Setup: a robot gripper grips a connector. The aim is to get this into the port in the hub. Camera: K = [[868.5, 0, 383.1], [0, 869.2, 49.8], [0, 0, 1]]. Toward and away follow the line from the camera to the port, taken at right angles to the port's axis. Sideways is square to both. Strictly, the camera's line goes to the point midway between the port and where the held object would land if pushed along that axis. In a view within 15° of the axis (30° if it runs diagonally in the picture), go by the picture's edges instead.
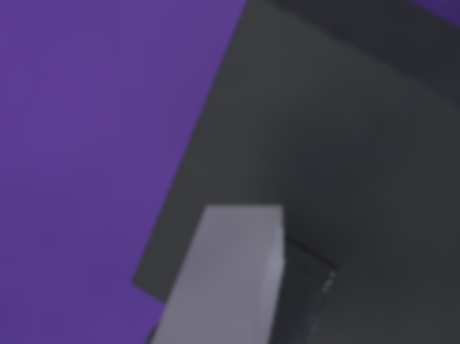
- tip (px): x=292, y=256
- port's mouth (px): x=293, y=254
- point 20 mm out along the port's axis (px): x=239, y=328
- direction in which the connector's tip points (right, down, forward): [0.27, -0.30, 0.91]
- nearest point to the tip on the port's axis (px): x=288, y=261
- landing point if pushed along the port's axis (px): x=297, y=249
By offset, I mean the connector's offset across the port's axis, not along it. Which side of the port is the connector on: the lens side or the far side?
the lens side
